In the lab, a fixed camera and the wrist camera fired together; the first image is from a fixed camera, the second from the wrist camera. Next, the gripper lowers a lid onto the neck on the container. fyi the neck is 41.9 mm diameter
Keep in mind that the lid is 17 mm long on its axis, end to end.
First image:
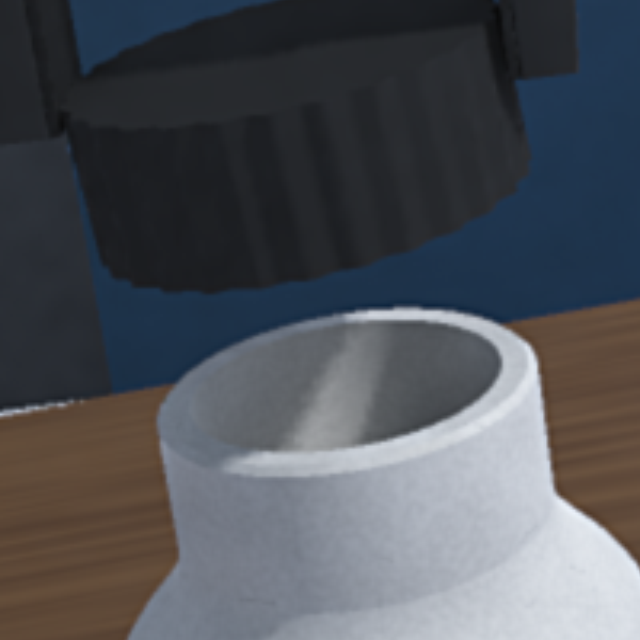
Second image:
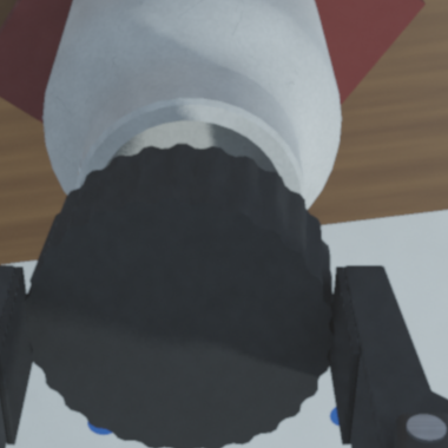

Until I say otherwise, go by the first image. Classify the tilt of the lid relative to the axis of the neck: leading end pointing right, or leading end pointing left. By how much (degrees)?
5° right
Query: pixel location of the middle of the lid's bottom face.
[317, 203]
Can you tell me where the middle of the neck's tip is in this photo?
[346, 382]
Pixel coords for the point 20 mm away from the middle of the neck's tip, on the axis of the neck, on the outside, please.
[320, 211]
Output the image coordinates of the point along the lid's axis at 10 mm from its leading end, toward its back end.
[296, 116]
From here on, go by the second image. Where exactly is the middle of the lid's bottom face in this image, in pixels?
[188, 274]
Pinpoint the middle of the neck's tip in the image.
[190, 208]
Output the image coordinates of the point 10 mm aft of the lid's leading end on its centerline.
[182, 308]
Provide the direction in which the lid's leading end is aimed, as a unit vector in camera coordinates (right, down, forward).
[0.08, -0.59, 0.81]
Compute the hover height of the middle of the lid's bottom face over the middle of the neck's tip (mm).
21.1
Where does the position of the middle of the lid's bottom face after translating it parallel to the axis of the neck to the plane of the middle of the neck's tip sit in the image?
[189, 210]
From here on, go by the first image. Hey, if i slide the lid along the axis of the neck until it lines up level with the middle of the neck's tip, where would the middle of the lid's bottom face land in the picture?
[344, 383]
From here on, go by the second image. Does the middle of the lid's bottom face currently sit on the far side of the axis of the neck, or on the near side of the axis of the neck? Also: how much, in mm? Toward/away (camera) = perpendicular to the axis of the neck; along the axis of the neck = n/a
0.3 mm to the far side
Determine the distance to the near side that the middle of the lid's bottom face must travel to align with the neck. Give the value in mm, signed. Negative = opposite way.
0.3
